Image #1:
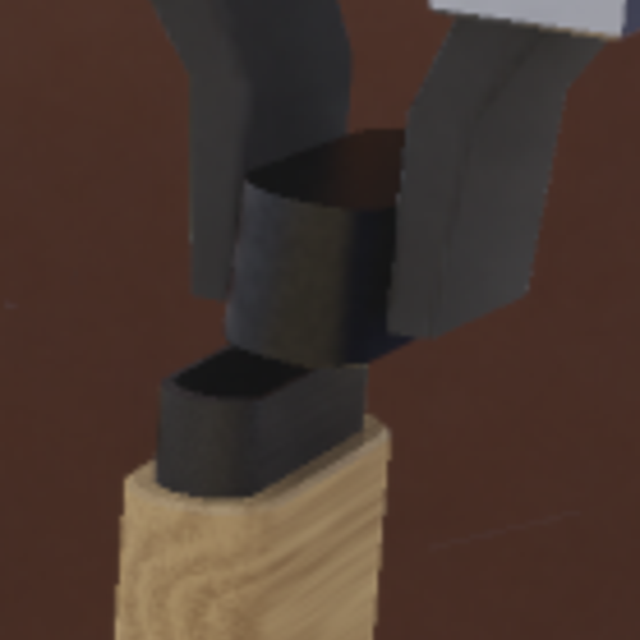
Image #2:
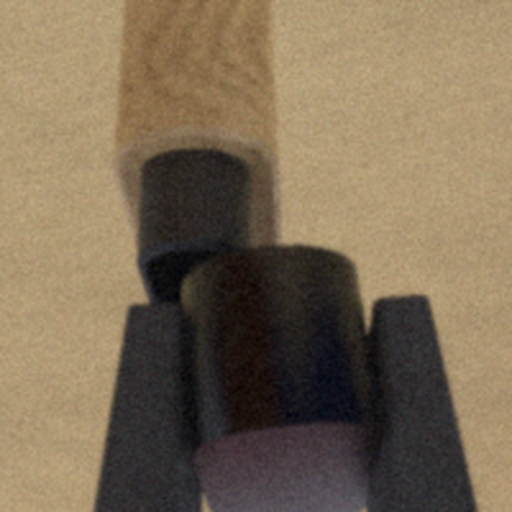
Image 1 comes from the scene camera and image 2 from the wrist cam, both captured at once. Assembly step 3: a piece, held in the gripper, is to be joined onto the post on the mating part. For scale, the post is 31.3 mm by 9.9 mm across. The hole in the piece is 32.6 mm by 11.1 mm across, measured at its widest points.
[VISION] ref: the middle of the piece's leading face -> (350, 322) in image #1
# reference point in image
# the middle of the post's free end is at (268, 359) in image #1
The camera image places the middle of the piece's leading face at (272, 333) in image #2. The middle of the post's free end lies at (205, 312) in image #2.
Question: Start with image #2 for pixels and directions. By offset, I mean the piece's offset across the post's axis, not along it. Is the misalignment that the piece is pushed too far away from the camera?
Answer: No
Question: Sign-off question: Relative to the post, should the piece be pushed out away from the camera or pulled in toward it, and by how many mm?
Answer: Out away from the camera, 3.9 mm
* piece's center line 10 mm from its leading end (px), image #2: (284, 437)
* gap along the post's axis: 3.8 mm
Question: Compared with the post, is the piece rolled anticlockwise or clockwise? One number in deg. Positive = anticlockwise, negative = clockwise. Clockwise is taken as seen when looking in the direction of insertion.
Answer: -1
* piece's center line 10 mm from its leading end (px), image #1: (366, 216)
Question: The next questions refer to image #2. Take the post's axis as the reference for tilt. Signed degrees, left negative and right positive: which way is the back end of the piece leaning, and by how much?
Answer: +4°
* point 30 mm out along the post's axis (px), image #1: (292, 35)
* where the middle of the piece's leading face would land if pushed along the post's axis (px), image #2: (271, 295)
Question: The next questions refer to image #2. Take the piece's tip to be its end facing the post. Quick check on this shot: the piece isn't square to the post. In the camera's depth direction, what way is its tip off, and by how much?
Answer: Away from the camera, 2°
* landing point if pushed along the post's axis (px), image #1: (347, 362)
